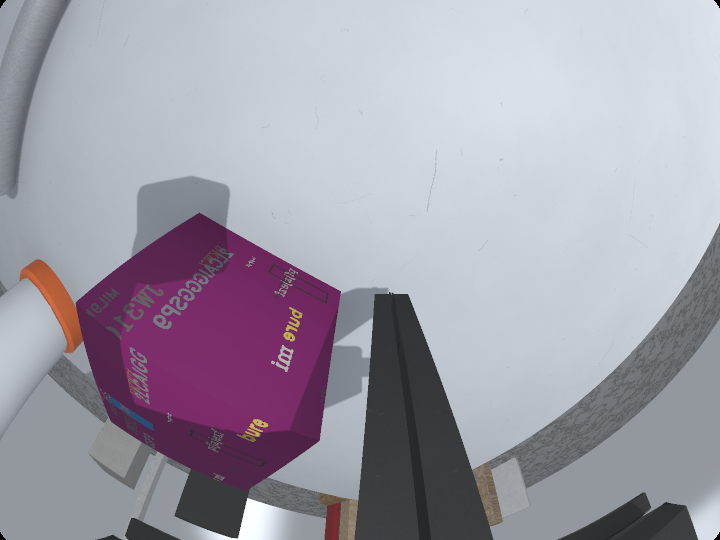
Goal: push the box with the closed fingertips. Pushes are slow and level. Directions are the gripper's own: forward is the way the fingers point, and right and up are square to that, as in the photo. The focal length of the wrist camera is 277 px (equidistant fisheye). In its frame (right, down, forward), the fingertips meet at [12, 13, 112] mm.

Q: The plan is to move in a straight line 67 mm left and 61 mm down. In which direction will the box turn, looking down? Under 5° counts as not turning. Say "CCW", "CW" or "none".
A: CW

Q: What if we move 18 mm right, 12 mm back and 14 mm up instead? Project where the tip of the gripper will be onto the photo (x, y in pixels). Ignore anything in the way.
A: [444, 290]

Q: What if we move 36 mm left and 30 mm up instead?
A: [296, 232]

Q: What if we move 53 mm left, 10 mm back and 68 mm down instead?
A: [286, 409]

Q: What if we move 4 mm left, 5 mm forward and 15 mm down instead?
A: [379, 322]
